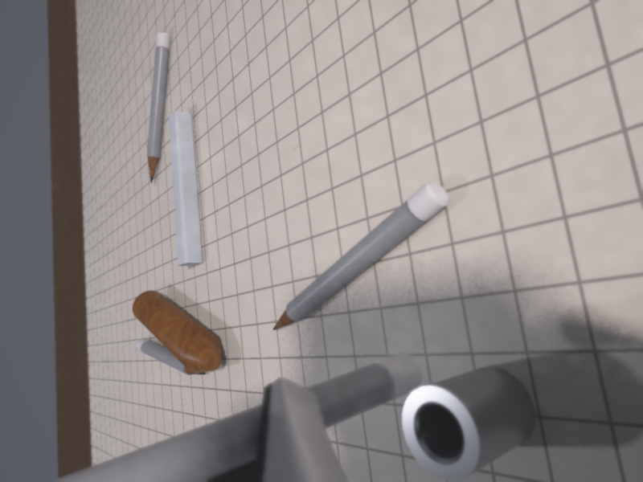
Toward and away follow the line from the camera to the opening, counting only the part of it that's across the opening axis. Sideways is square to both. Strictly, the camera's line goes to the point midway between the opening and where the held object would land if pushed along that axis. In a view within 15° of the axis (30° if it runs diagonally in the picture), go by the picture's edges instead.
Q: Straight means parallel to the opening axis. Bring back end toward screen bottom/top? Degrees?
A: Toward screen top, 3.2°
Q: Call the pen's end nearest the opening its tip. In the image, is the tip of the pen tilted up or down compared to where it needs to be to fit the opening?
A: up
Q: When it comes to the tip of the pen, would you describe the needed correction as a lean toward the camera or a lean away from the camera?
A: Away
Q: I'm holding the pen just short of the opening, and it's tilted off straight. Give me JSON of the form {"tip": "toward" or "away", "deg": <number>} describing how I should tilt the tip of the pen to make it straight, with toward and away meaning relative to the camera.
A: {"tip": "away", "deg": 14.7}
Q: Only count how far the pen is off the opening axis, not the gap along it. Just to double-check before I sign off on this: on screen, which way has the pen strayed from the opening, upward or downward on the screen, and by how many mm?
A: Upward, 14.0 mm
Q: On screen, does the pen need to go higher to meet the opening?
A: No
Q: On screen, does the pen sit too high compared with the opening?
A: Yes
